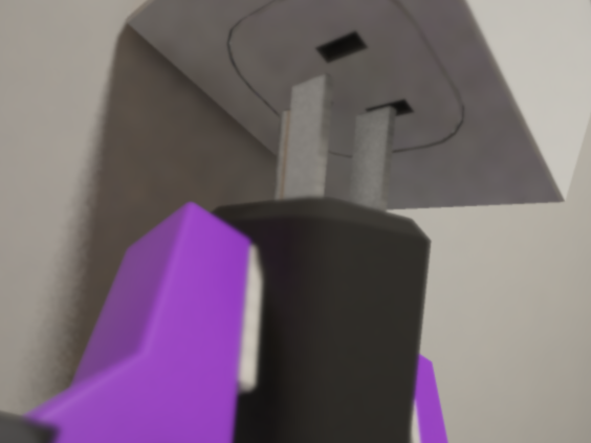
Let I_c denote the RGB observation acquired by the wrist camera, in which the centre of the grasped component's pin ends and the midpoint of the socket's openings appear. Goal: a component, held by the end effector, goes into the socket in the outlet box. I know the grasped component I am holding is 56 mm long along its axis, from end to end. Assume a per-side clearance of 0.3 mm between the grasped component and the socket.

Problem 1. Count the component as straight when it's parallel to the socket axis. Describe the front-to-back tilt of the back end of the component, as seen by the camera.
Leaning away from the camera
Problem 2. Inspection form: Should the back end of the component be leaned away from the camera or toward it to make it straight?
The back end should be leaned 12° toward the camera.
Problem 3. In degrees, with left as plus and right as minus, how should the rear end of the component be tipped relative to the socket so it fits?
+19°
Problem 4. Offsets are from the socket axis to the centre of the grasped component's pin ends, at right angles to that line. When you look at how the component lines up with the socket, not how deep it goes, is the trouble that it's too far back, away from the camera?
No
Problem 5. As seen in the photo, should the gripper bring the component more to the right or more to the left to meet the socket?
It should bring it more to the right.
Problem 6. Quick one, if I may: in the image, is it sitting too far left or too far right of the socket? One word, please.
left
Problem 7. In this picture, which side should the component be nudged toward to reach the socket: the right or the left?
It should be nudged toward the right.
